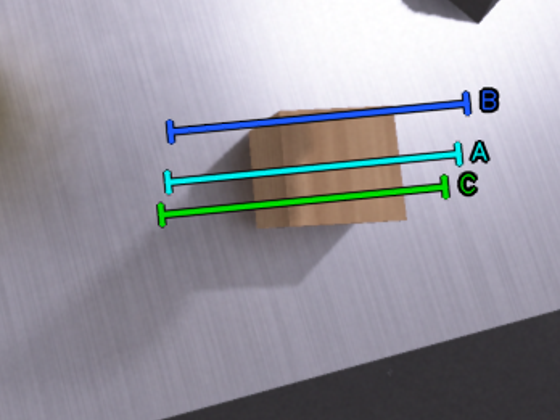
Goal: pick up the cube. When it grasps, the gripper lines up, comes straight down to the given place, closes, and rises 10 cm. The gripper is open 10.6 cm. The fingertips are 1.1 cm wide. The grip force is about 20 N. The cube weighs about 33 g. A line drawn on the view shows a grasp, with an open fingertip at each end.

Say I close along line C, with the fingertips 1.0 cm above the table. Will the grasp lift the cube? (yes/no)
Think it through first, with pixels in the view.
Open fingertips: [161, 214] and [445, 186]
Way in: clear.
The fingers overlap it by 2.8 cm from their tips.
Width at the pads: 3.8 cm
Once gripped, the pads press on it head-on.
Weight: about 33 g
Center of mass: [319, 171], 0.9 cm horizontally from the middle of where it's gripped
The pads can hold that.
Answer: yes
